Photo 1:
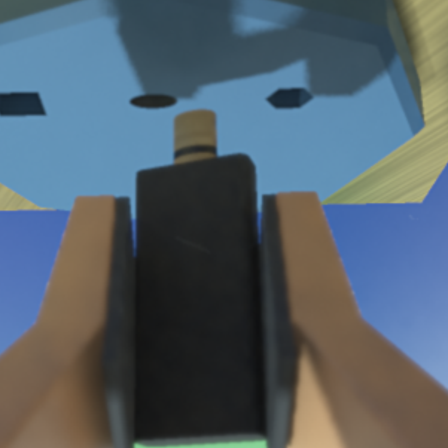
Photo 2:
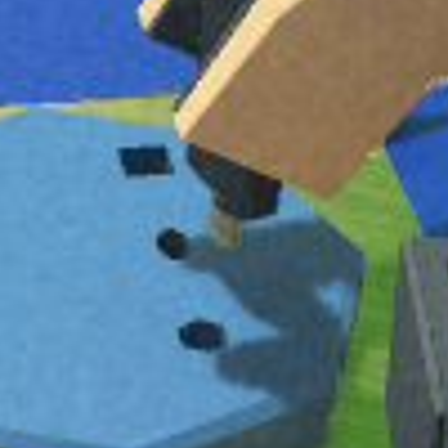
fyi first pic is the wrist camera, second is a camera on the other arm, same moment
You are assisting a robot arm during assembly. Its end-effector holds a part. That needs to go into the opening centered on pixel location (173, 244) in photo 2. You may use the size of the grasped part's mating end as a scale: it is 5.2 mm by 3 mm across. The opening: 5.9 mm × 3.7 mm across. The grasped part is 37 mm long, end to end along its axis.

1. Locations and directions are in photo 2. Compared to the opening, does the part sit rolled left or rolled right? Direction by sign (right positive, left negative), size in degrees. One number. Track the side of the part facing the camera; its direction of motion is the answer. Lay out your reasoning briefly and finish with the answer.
Across its tip, its midline runs from [212, 239] to [235, 233]
Matched to the opening, that would run from [210, 237] to [237, 235]
So it's rolled about 19° right
Answer: +19
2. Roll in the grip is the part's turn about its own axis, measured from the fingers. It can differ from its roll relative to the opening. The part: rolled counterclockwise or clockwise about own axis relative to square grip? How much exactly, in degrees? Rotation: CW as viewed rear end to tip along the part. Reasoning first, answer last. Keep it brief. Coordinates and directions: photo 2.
Across its tip, its midline runs from [212, 239] to [235, 233]
Square in the fingers, that would run from [210, 237] to [237, 235]
So it's rolled about 19° counterclockwise
Answer: 19° counterclockwise
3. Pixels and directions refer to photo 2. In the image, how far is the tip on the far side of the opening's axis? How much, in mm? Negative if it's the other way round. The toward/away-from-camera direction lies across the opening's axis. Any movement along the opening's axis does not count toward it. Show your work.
Photo 2: tip at [223, 236], opening at [173, 244]
Photo 1: tip at [194, 116], opening at [153, 101]
Let g be the gap along the axis, d the offset away from photo 2's camera, and s the offset to the right in photo 2
s ≈ 5.6 mm
In photo 2 it looks 1.3 mm out along the axis: 0.8 g + 0.6 d - 0.01 s = 1.3
In photo 1 it looks 4.7 mm across the axis (right is positive): -0.98 d + 0.2 s = 4.7
Solving: g = 4.4 mm, d = -3.7 mm
Answer: -3.7
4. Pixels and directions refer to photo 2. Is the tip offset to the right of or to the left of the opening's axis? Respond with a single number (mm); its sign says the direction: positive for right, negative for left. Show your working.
Tip at [223, 236], opening at [173, 244]
Gap along the axis ≈ 4.5 mm
Pushed straight in, it lands at [220, 268]
Its miss has a component of 49.7 px right
Scale that way ≈ 8.91 px/mm
Offset = 49.7 / 8.91 = 5.6 mm
Answer: +5.6
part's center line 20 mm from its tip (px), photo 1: [197, 280]
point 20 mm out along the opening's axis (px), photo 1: [153, 257]
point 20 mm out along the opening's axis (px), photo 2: [185, 96]
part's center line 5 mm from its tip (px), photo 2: [229, 199]
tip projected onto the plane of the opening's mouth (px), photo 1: [194, 81]
